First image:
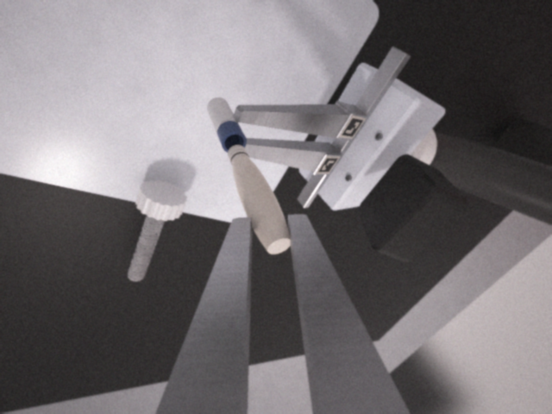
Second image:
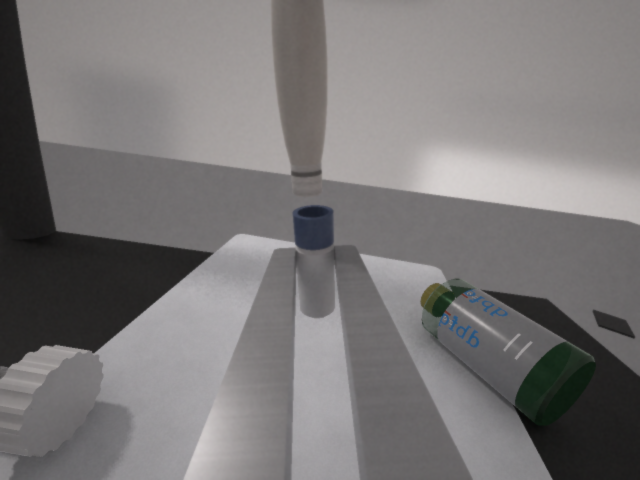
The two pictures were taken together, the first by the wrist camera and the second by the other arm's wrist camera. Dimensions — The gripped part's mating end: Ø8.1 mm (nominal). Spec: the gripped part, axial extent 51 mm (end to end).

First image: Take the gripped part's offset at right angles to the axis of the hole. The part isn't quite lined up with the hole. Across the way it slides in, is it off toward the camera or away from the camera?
away

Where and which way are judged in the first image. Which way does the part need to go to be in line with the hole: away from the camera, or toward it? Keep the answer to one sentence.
It needs to go toward the camera.

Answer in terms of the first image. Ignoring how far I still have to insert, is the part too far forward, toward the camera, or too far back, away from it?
It's too far back.

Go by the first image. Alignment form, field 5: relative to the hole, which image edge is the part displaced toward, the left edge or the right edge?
Left edge
